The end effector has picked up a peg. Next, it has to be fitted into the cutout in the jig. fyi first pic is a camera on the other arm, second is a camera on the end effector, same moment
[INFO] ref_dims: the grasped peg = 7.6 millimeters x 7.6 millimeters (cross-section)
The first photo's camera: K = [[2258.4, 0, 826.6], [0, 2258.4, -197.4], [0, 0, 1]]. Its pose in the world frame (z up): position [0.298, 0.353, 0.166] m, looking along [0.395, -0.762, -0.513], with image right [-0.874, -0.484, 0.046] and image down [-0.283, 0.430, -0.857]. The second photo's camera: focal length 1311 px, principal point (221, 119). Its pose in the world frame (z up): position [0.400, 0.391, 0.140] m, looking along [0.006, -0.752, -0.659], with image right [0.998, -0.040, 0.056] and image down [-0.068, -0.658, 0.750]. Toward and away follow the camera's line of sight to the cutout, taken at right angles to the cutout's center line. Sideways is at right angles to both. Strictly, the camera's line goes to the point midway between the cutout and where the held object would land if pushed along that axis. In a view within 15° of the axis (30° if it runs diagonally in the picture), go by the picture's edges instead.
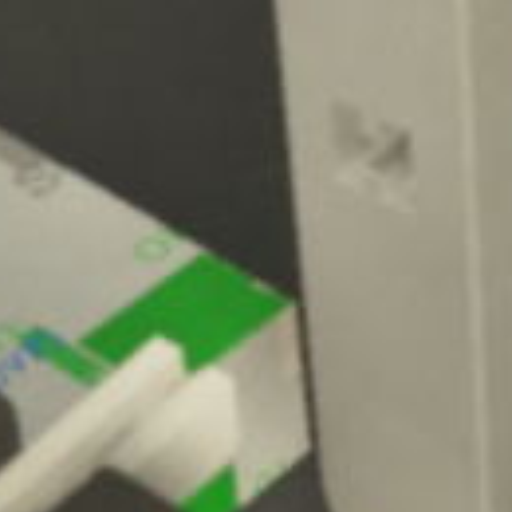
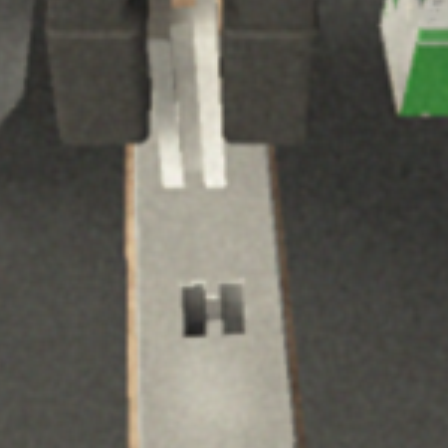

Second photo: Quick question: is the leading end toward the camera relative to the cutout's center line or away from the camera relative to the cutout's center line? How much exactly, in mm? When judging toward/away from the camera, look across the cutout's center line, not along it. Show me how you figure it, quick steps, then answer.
The second photo: leading end at (194, 163), cutout at (213, 308)
The first photo: leading end at (197, 391), cutout at (370, 155)
Let g be the gap along the axis, d the offset away from the second photo's camera, and s the offset to the right in the second photo
s ≈ -1.4 mm
In the second photo it looks 18.4 mm out along the axis: 0.55 g + 0.84 d + 0.01 s = 18.4
In the first photo it looks 21.4 mm out along the axis: 0.82 g + 0.44 d + 0.36 s = 21.4
Solving: g = 23.0 mm, d = 6.8 mm
Final answer: Away, 6.8 mm

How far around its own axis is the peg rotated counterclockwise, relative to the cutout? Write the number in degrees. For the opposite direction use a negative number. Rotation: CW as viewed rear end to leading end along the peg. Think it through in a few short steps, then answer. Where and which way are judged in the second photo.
Across its leading end, its midline runs from (164, 163) to (224, 162)
Matched to the cutout, that would run from (164, 165) to (224, 161)
So it's rolled about 3° clockwise
Final answer: -3

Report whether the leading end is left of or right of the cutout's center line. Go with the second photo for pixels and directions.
Left

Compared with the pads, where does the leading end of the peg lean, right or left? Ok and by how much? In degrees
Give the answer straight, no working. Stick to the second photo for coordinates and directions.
Right, 2 deg

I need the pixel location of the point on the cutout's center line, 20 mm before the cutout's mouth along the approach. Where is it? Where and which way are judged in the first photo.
(202, 296)

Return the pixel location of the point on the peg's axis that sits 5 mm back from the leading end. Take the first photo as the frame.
(152, 433)

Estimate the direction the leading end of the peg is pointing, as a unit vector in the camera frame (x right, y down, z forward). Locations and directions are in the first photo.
[0.49, -0.44, 0.75]

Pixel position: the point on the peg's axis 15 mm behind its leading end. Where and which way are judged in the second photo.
(188, 81)

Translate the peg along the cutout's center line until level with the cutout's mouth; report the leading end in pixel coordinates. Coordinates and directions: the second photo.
(201, 267)

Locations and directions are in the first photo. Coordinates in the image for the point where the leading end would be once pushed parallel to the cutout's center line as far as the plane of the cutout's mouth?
(387, 224)
